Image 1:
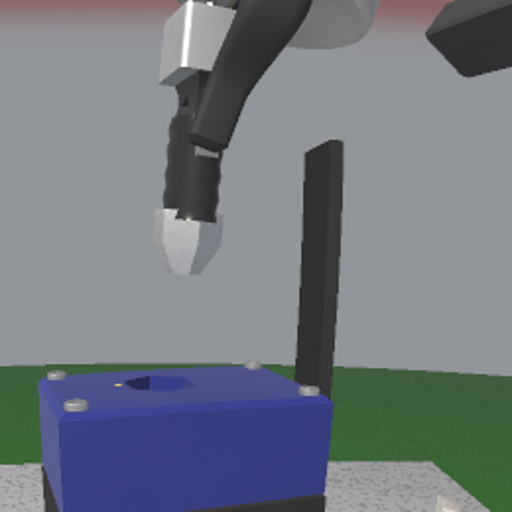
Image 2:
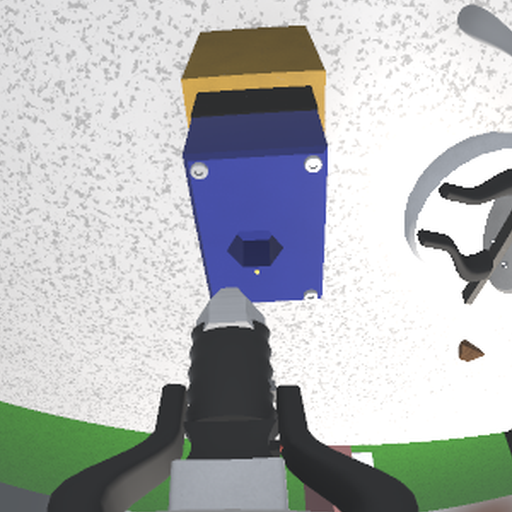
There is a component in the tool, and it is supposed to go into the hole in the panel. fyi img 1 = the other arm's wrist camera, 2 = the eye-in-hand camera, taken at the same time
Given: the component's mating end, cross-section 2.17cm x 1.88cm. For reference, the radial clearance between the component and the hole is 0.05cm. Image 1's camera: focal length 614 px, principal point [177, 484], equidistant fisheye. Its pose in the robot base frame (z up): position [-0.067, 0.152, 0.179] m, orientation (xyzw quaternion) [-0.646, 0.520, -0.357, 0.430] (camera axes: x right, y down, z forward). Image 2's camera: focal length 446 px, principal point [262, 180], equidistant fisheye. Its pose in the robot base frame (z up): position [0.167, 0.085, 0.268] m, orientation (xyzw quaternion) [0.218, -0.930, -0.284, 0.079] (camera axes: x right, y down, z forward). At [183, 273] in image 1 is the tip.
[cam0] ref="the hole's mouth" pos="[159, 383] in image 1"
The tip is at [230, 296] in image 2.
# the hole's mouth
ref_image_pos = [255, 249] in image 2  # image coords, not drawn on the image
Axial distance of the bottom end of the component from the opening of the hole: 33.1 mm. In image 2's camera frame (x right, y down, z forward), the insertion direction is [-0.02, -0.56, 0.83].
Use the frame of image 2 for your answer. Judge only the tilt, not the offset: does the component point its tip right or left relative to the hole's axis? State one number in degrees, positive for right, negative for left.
-1

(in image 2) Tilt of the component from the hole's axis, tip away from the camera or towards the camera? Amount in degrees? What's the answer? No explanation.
4° away

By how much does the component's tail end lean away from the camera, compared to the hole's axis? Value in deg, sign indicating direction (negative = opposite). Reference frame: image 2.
-4

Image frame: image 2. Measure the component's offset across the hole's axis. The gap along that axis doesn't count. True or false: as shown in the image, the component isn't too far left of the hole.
False

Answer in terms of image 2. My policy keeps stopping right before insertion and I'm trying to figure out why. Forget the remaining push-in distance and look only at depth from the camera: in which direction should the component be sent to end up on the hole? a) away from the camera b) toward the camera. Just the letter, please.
a

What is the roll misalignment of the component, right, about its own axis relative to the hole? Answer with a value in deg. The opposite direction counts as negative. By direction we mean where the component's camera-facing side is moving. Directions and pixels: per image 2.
1
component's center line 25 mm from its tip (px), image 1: [190, 195]
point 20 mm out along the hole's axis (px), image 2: [255, 286]
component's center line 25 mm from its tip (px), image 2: [230, 357]
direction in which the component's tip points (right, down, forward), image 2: [-0.05, -0.51, 0.86]
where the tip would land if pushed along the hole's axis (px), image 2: [233, 231]
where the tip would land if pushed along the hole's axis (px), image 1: [182, 376]
